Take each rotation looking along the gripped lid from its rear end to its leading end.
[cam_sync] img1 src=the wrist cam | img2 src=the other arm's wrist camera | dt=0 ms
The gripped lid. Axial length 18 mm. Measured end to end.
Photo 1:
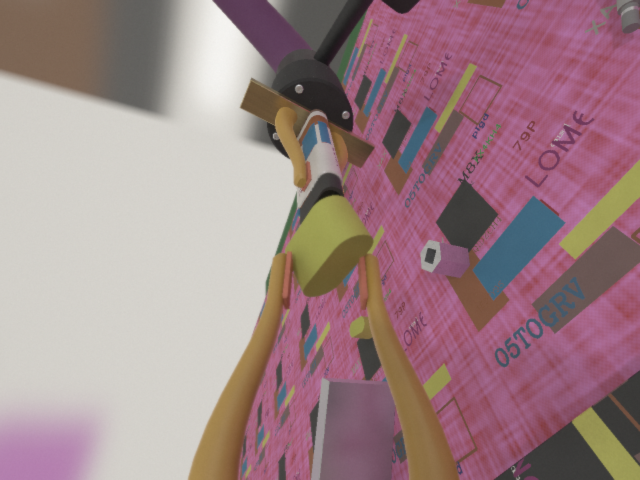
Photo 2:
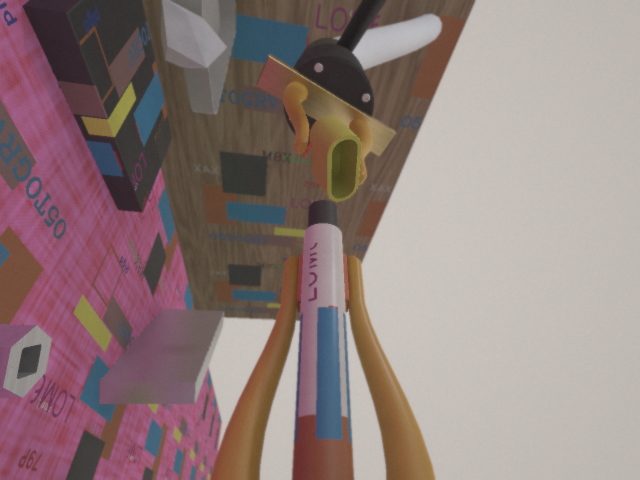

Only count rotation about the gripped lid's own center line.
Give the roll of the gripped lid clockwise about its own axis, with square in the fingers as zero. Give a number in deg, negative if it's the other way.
33
